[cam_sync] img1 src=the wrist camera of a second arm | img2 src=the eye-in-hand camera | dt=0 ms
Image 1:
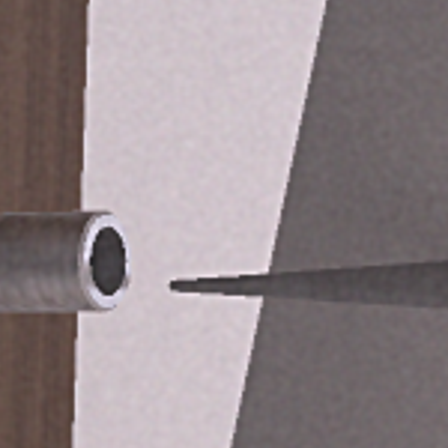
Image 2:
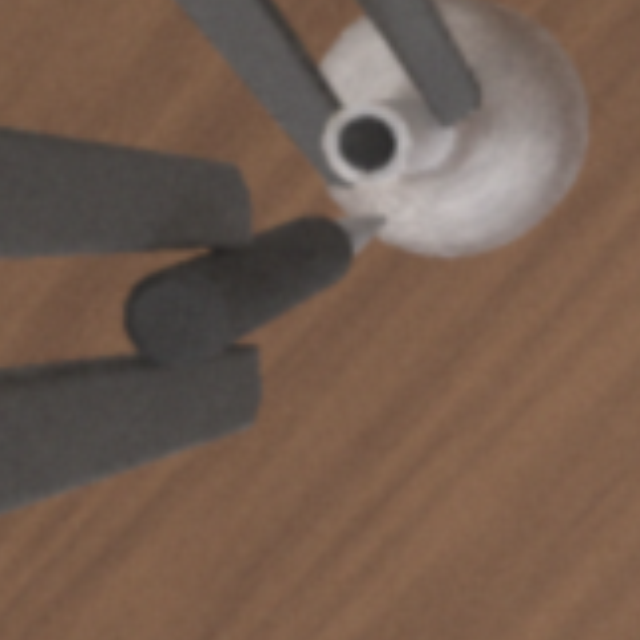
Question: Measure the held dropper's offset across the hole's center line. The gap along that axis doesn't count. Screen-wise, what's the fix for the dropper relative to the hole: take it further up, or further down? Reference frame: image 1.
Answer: Take it further up on the screen.
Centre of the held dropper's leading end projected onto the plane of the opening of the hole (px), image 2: (386, 217)
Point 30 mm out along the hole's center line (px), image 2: (317, 155)
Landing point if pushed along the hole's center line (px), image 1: (150, 286)
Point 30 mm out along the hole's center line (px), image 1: (383, 258)
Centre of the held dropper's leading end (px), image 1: (171, 285)
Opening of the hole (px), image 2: (367, 143)
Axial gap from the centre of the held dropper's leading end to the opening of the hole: 2.5 mm
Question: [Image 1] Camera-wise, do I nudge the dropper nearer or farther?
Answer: nearer
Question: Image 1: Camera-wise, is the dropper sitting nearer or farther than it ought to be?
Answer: farther
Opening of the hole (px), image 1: (108, 261)
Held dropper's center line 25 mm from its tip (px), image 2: (344, 237)
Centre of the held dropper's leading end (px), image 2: (383, 219)
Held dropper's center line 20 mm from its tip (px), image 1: (344, 285)
